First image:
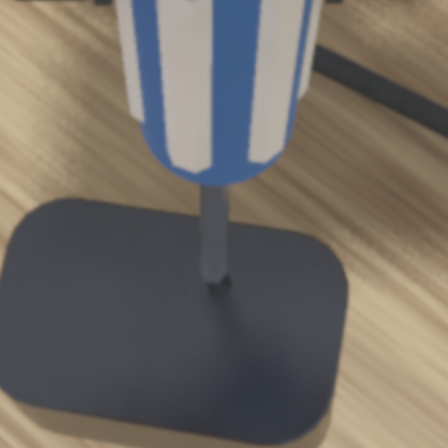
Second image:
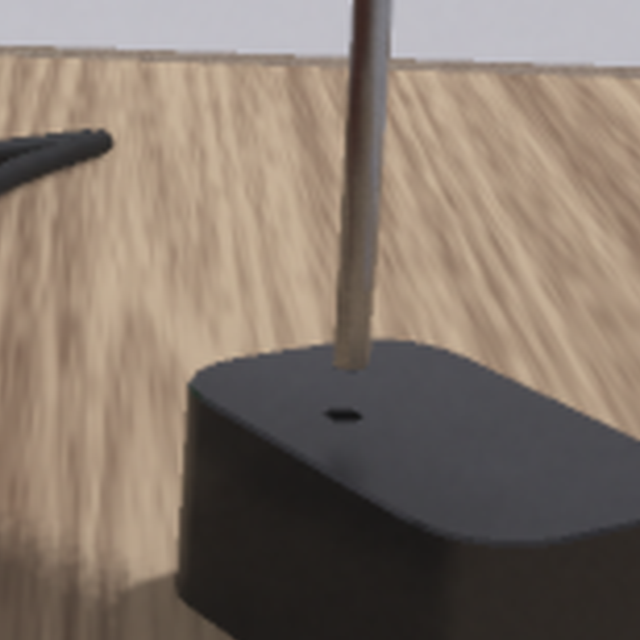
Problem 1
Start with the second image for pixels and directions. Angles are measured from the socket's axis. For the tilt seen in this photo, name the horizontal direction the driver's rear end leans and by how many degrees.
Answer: Left, 2°
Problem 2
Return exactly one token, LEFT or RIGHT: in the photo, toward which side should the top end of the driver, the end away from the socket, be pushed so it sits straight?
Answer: RIGHT
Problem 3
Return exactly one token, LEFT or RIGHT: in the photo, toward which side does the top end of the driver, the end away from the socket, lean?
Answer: LEFT
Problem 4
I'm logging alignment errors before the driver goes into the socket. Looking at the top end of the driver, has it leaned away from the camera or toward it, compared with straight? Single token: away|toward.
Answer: away
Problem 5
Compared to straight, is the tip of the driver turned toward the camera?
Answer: Yes
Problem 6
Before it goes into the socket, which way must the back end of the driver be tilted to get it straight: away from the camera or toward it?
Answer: The back end must be tilted 3° toward the camera.
